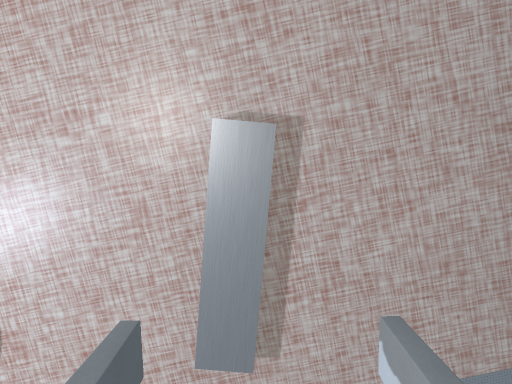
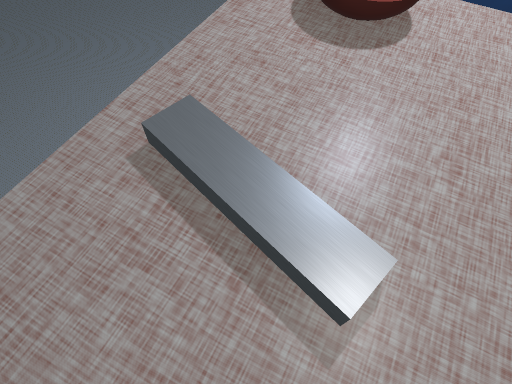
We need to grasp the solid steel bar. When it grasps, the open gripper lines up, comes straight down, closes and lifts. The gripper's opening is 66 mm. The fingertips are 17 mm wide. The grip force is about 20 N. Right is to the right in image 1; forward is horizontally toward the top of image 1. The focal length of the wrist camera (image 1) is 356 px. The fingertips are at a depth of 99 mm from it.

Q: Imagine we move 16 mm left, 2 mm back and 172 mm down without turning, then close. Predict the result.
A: It swings in the fingers, since they grip too far from its center of mass.

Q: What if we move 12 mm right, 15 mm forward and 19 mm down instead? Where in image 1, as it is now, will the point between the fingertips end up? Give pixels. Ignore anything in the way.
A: (297, 272)

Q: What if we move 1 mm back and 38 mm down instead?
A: (259, 294)
